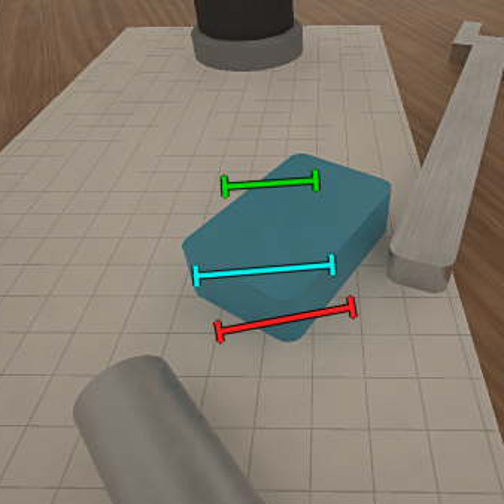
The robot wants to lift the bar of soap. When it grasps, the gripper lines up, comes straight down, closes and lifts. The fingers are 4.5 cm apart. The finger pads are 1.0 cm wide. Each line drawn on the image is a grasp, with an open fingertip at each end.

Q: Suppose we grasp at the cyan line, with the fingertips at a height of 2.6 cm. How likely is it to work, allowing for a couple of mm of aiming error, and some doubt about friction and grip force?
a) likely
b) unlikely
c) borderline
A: b
